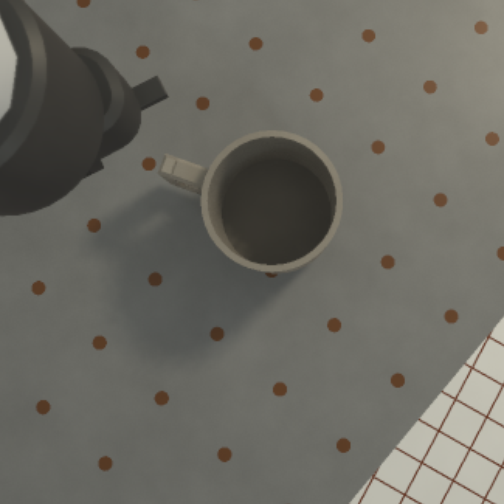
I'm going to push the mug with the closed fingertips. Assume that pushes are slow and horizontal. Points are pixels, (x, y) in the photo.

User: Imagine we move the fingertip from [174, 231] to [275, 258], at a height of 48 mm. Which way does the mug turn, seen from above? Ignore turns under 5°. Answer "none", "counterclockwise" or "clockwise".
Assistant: counterclockwise
